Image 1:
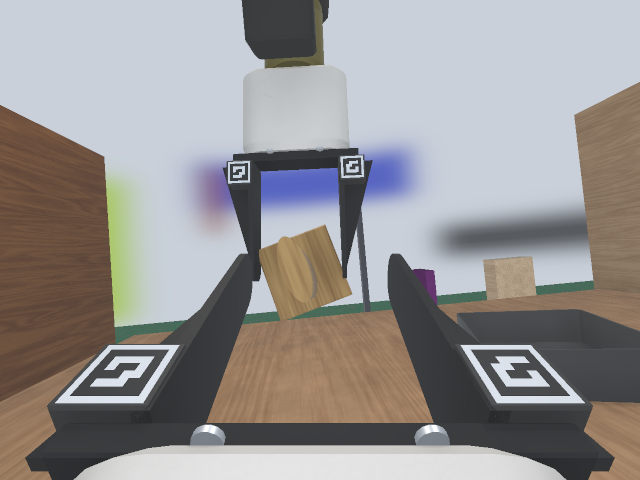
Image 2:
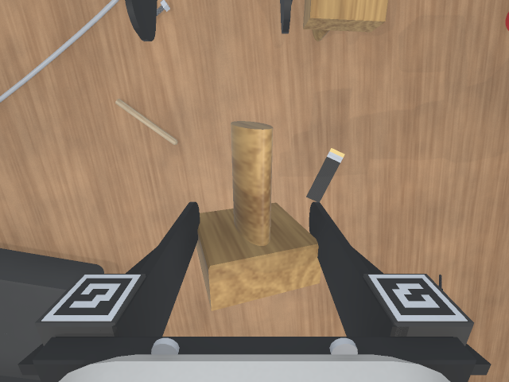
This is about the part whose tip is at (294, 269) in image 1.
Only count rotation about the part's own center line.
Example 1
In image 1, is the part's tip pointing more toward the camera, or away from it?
toward
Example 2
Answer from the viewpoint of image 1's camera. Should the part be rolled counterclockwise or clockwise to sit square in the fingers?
clockwise
